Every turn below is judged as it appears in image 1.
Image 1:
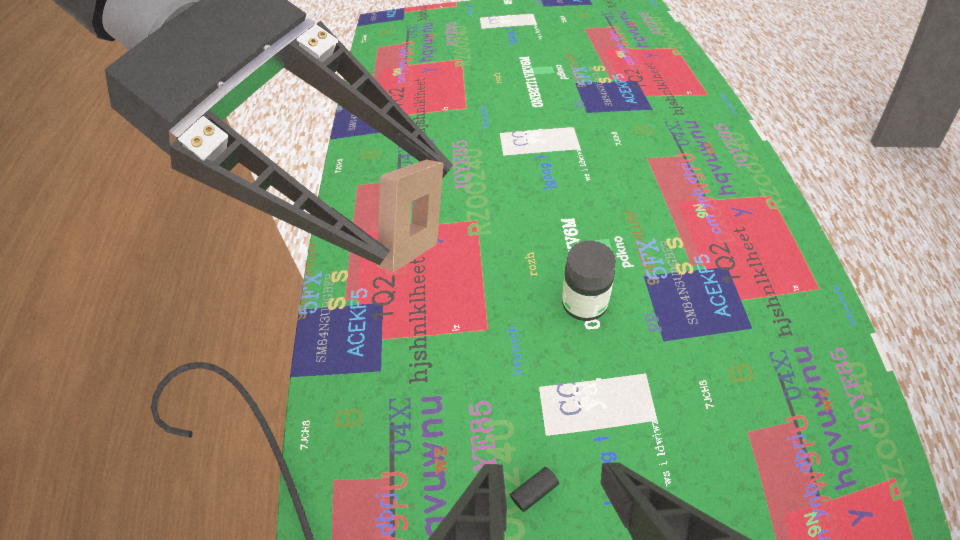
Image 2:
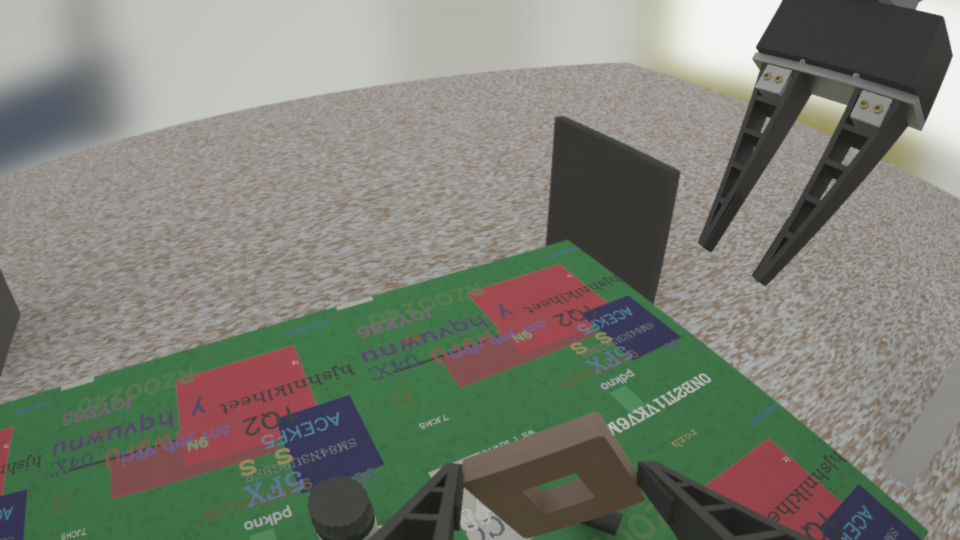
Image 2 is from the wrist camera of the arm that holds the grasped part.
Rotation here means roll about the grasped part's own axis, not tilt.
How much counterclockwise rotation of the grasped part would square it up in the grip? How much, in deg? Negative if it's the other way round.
29.6
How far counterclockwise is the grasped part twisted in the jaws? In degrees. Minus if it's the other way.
-29.6
